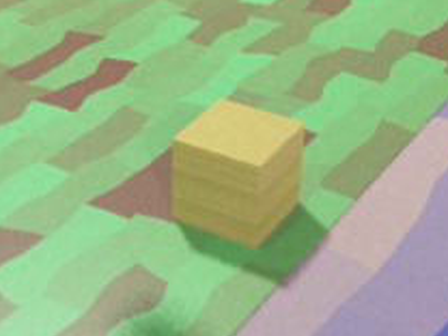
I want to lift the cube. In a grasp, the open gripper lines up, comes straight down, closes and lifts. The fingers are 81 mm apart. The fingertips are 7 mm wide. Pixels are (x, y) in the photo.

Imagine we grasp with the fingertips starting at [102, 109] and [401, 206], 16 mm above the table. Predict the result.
It's held firmly, and lifts cleanly.
